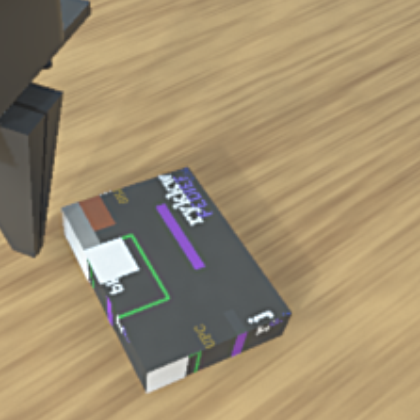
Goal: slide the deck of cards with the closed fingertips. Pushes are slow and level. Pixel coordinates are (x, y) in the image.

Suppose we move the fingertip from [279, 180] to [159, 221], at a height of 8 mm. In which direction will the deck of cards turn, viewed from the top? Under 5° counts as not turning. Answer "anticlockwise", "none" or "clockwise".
anticlockwise
